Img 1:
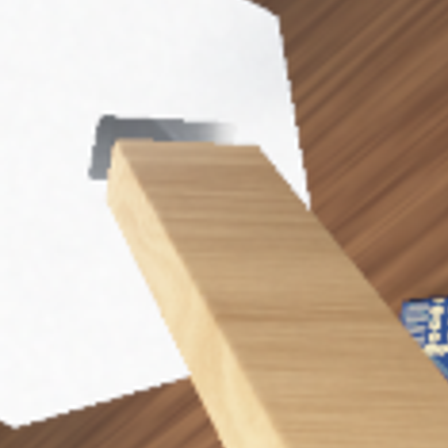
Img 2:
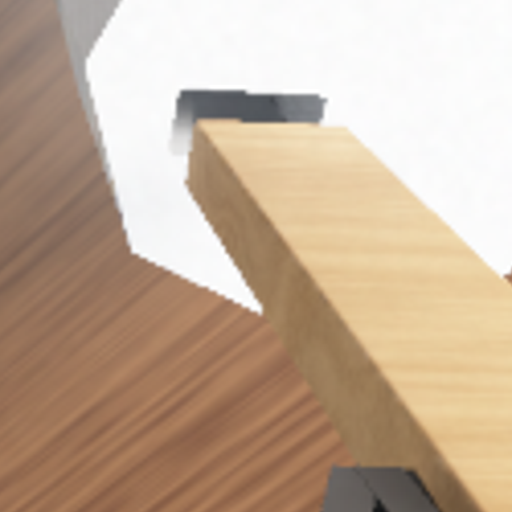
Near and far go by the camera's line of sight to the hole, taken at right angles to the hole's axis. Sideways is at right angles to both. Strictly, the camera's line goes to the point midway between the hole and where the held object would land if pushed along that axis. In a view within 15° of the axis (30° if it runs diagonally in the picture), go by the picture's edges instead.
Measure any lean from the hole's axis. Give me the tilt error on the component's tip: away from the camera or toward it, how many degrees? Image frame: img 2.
Away from the camera, 4°

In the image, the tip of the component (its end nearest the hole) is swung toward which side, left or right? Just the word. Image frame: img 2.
left

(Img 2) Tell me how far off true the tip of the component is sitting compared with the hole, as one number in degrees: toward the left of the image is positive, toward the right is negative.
3°
